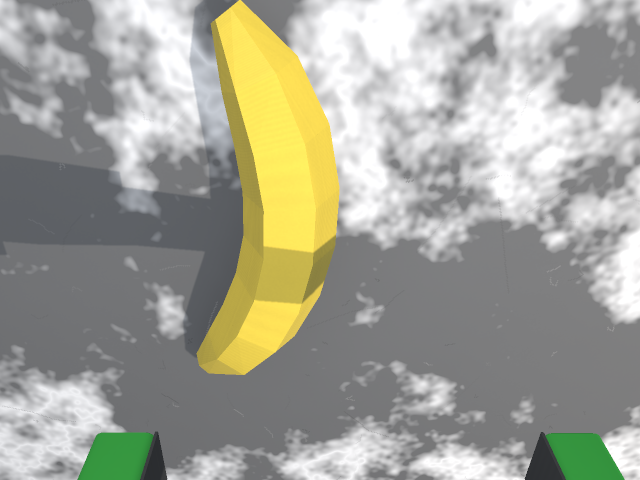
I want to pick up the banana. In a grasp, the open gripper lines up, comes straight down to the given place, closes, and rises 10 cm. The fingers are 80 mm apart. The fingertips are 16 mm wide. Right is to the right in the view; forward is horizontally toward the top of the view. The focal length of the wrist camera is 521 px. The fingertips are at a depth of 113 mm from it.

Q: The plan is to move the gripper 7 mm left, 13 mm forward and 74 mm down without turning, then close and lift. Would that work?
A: Yes.

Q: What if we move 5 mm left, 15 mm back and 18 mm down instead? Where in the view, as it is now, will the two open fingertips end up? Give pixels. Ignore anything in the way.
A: [169, 432] and [476, 433]

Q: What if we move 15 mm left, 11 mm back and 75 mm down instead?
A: [176, 292] and [404, 294]

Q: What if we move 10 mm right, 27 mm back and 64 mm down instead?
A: [248, 347] and [477, 349]
